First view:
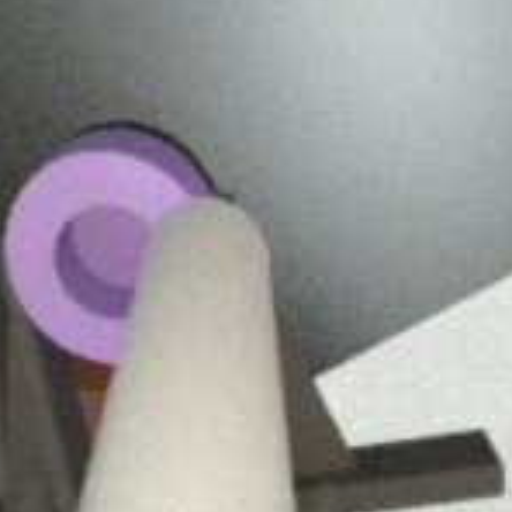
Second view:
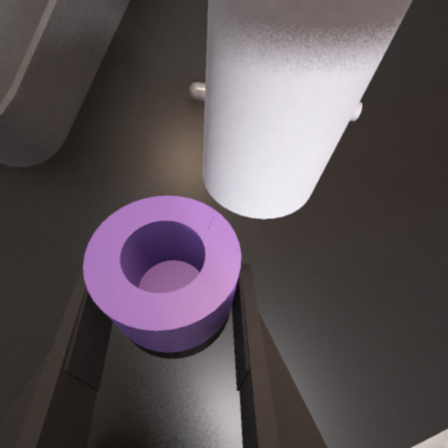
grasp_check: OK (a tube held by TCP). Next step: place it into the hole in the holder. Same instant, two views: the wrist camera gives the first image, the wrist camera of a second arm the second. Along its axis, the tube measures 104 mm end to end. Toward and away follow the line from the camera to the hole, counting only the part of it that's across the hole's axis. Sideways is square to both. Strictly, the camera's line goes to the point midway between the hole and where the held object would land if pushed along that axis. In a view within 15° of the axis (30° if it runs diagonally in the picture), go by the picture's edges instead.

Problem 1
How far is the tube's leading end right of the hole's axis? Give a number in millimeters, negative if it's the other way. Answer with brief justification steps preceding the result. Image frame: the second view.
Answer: Tip at (257, 175), hole at (162, 254)
Gap along the axis ≈ 16.3 mm
Pushed straight in, it lands at (243, 242)
Its miss has a component of 80.4 px right
Scale that way ≈ 5.22 px/mm
Offset = 80.4 / 5.22 = 15.4 mm
Final answer: 15.4
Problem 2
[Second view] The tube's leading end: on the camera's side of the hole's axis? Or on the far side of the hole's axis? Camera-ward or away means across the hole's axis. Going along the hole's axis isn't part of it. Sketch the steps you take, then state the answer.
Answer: The second view: tip at (257, 175), hole at (162, 254)
The first view: tip at (207, 261), hole at (111, 263)
Let g be the gap along the axis, d the offset away from the second view's camera, and s the offset to the right in the second view
s ≈ 15.4 mm
In the second view it looks 7.6 mm out along the axis: 0.55 g + 0.8 d - 0.22 s = 7.6
In the first view it looks -6.0 mm out along the axis: 0.31 g - 0.74 d - 0.6 s = -6.0
Solving: g = 16.4 mm, d = 2.5 mm
Final answer: Far side
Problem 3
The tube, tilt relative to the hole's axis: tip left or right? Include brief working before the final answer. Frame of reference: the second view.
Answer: Tip at (257, 175)
10 mm back along its center line: (276, 101)
If it were straight, that would be at (273, 101)
The difference has a component of 3.3 px right
At about 9.28 px/mm, that's 3.3 / 9.28 = 0.4 mm
Its back end leans asin(0.4 / 10) = 2° that way, so its tip points left
Final answer: Left
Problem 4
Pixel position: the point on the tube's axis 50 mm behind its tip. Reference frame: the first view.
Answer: (195, 424)
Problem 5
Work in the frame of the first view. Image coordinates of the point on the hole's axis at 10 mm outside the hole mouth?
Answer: (101, 285)
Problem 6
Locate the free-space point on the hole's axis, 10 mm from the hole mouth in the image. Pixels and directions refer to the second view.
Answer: (154, 220)
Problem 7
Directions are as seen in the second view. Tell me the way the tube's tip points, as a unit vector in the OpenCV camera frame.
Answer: [-0.04, 0.45, 0.89]
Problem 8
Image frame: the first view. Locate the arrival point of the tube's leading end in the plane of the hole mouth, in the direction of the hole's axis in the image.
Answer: (213, 227)
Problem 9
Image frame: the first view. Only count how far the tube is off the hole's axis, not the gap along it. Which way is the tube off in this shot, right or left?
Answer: It's off to the right.
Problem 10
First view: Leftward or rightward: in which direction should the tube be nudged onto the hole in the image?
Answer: Leftward
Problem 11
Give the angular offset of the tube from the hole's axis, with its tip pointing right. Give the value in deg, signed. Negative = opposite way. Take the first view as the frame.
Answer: -2
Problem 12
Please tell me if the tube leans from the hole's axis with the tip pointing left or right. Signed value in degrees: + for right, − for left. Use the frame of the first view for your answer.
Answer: -2
